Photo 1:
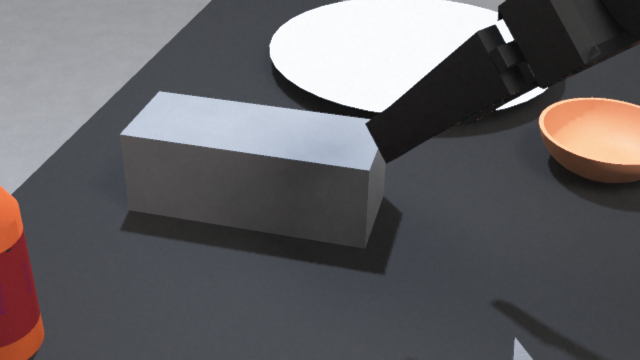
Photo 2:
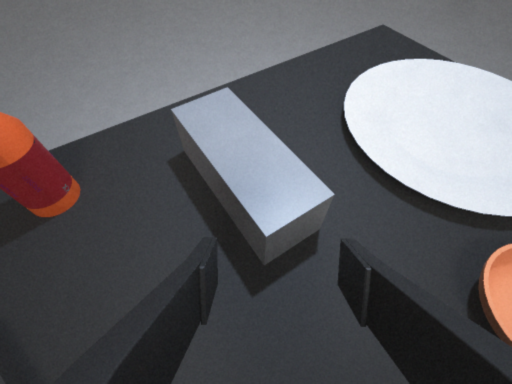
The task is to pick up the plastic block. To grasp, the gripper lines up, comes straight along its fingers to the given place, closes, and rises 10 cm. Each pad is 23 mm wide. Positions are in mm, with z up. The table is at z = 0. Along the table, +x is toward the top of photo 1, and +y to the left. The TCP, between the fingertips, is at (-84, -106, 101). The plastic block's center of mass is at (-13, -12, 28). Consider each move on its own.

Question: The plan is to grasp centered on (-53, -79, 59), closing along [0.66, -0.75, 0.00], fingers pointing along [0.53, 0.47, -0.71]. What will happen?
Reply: It slips out of the fingers as they lift.

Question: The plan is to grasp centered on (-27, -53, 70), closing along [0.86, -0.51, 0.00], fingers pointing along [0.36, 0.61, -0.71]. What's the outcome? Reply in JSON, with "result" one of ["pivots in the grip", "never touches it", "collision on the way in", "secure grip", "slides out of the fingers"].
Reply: {"result": "never touches it"}

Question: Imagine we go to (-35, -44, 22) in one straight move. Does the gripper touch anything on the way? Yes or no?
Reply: Yes

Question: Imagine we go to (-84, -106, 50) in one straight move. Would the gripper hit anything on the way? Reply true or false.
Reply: false

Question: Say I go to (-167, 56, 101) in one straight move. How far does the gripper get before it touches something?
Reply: All the way
